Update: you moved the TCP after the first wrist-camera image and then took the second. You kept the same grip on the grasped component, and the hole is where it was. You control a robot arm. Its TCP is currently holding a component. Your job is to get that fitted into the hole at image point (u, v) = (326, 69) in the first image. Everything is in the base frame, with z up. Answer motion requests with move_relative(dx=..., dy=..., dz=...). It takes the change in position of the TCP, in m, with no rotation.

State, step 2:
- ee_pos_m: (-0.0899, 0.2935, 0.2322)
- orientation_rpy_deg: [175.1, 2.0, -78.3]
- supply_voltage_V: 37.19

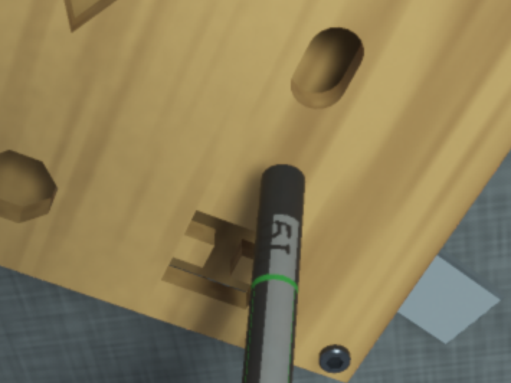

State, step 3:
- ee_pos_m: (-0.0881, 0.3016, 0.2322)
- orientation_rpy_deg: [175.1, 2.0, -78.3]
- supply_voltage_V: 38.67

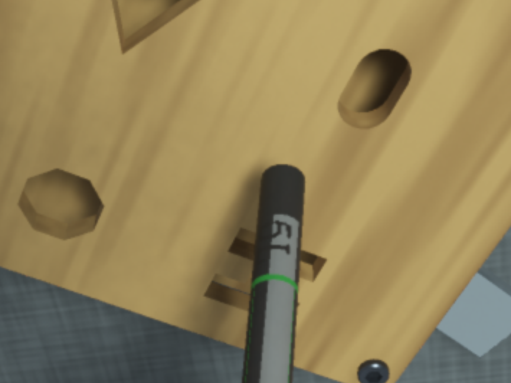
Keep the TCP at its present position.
move_relative(dx=0.0000, dy=0.0000, dz=0.0000)

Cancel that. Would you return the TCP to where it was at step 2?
move_relative(dx=-0.0018, dy=-0.0081, dz=0.0000)
